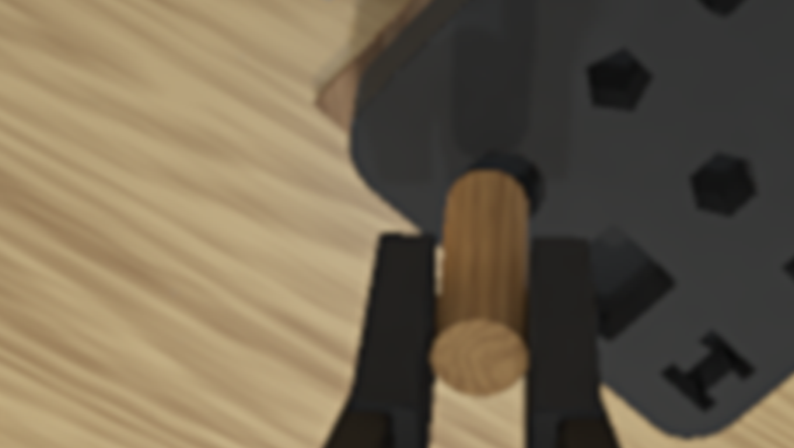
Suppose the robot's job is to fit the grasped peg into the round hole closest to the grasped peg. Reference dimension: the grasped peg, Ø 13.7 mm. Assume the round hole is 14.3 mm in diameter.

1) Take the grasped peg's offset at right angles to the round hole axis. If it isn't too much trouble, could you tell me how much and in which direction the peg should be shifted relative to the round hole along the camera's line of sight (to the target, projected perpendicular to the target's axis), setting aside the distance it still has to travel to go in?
1.0 mm away from the camera
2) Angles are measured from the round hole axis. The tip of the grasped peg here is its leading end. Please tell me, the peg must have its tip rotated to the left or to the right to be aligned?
To the left.
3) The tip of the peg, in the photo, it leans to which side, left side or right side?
right
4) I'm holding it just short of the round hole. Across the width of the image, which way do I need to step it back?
To the right.
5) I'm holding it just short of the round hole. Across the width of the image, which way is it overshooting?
To the left.
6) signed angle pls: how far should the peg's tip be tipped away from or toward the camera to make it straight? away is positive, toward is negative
+4°
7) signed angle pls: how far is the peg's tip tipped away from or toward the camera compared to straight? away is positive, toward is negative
-4°
